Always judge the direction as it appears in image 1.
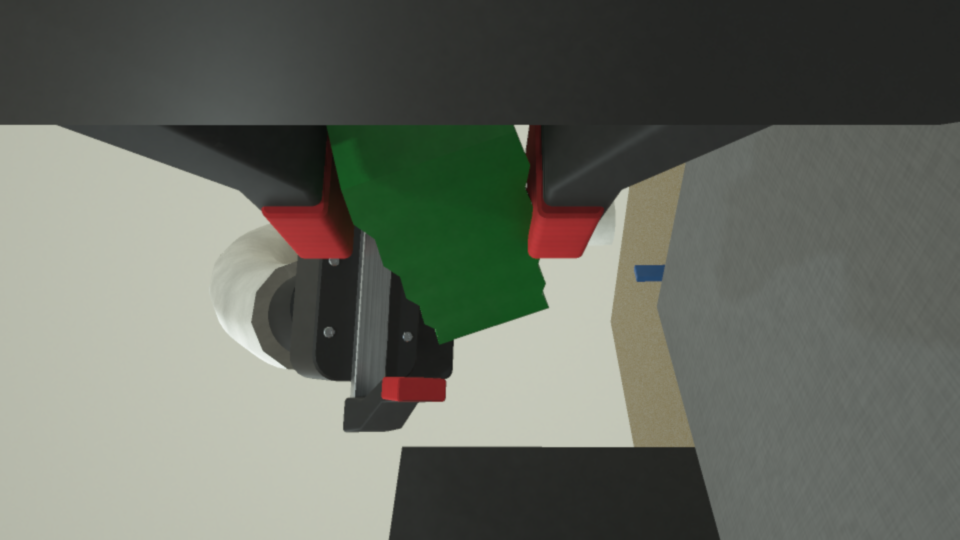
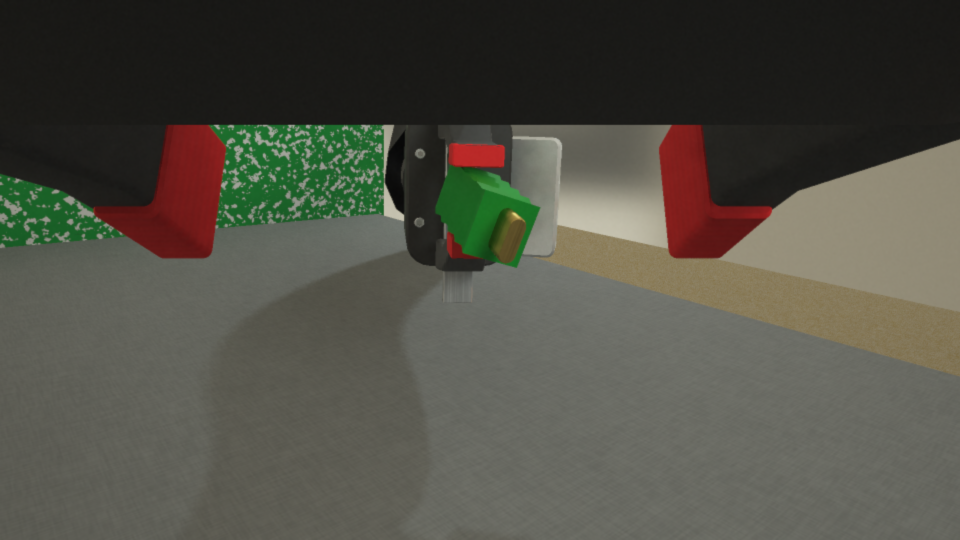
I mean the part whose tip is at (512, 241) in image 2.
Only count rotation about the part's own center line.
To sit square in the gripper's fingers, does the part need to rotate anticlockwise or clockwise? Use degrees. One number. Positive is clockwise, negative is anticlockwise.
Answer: 16
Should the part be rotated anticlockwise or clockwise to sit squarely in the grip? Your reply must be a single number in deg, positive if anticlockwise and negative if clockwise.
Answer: -16
